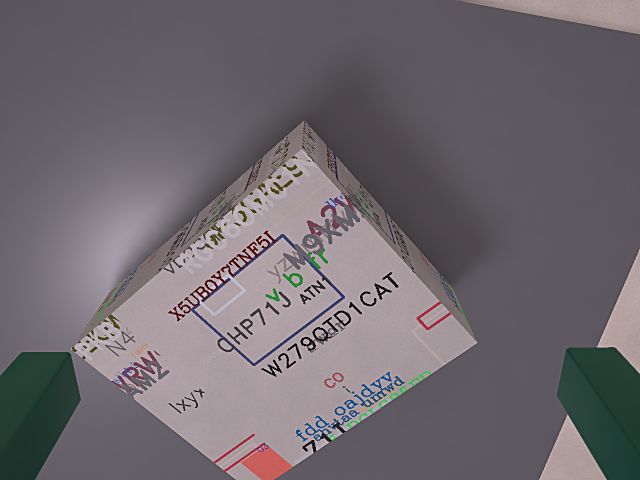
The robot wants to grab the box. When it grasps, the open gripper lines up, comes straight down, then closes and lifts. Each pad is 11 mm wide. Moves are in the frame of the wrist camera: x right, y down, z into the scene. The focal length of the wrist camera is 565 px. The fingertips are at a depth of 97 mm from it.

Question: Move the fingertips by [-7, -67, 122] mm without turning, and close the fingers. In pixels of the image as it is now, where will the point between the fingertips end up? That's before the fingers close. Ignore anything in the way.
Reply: [301, 125]

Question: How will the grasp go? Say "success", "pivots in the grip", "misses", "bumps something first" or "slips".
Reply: slips

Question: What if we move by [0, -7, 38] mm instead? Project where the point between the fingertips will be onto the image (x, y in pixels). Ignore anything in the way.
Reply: [319, 308]

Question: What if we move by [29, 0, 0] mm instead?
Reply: [488, 375]

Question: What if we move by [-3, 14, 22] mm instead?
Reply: [302, 418]

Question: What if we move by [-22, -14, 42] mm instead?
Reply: [231, 275]

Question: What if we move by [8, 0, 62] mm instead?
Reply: [346, 322]

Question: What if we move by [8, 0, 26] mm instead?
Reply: [356, 346]

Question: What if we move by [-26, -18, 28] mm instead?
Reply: [201, 263]

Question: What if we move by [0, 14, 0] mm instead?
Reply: [318, 456]
